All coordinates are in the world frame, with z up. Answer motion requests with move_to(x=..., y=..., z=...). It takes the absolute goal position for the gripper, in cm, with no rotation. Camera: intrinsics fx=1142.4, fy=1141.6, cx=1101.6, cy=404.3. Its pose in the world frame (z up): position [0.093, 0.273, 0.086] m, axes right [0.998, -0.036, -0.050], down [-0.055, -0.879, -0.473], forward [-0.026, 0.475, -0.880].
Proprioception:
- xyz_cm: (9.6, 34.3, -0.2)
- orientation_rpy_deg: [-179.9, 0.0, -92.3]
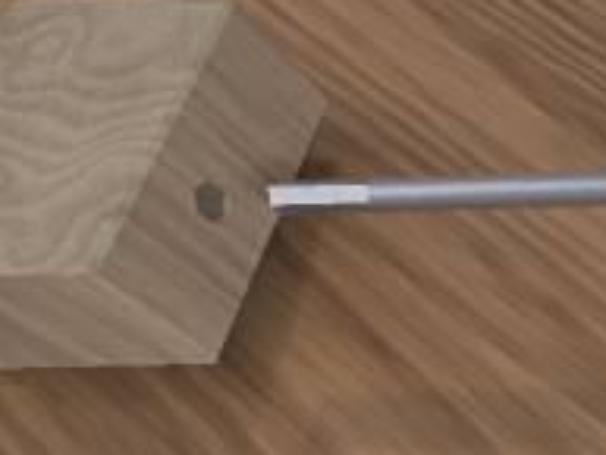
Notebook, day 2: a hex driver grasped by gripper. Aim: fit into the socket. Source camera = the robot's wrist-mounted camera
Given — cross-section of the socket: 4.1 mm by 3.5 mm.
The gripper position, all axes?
(9.6, 34.3, -0.2)
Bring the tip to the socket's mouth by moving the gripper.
move_to(x=8.9, y=34.3, z=-0.2)
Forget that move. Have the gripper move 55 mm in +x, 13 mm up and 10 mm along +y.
move_to(x=15.1, y=35.3, z=1.1)
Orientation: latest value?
[-179.9, 0.0, -92.3]
